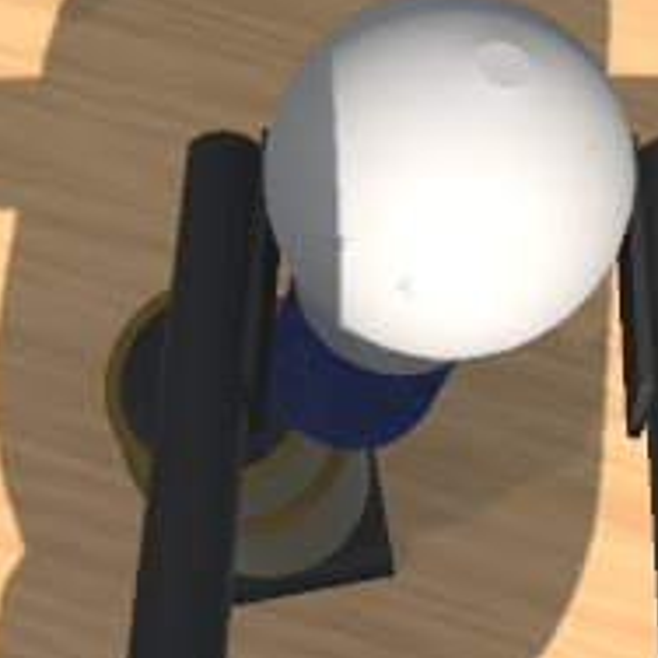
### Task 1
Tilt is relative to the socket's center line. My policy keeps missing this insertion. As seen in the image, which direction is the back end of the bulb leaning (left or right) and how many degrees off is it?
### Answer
Right, 16 degrees

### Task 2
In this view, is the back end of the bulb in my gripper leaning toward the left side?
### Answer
No

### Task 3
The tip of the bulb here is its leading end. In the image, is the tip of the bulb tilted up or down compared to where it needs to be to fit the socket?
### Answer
down

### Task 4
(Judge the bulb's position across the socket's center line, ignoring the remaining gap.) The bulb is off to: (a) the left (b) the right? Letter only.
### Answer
b
